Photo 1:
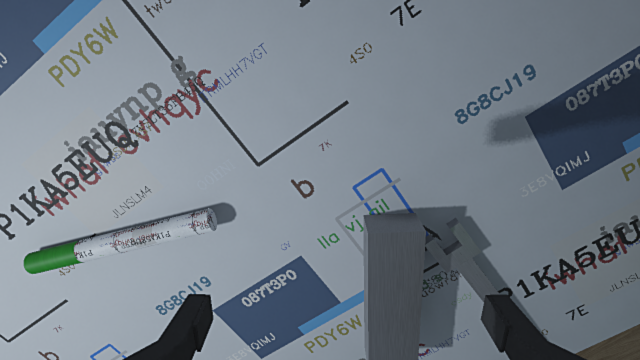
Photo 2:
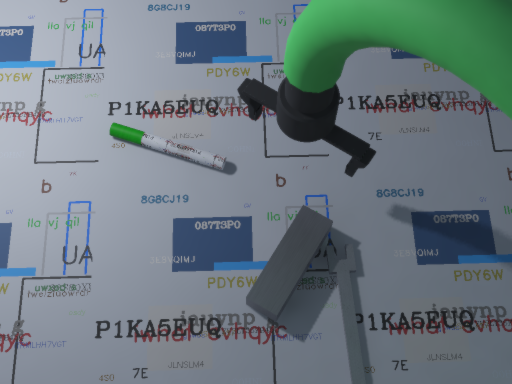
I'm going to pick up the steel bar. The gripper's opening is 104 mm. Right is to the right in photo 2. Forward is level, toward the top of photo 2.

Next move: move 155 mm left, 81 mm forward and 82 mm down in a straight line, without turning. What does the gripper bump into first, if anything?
Nothing
